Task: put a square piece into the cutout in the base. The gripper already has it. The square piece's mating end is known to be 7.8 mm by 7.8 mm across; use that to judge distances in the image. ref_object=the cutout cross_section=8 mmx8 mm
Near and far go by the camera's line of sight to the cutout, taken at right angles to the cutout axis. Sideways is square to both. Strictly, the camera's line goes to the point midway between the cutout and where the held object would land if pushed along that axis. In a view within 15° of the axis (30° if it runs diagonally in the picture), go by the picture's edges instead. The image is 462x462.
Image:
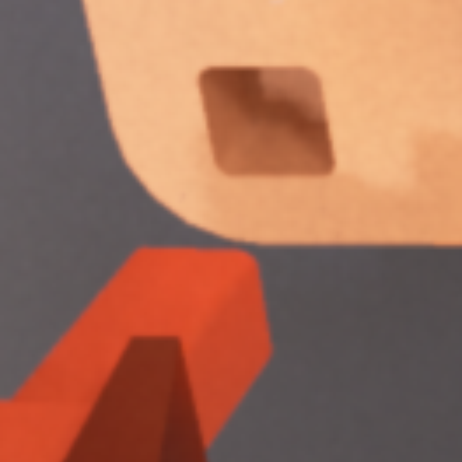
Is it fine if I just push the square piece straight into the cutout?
Not yet. Tilt the square piece's rear end 3.7° right, pivoting on its tip. Move the square piece 2.4 mm left and 4.2 mm towards the camera. Then guide it straight in.
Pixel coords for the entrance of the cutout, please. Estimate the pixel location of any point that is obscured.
(267, 122)
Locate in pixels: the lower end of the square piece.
(203, 304)
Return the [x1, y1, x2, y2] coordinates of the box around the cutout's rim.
[194, 66, 338, 177]
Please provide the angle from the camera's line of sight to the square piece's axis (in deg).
35.9
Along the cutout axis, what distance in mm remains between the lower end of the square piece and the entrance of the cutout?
14.9 mm
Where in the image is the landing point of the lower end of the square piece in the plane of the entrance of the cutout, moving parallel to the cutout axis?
(272, 188)
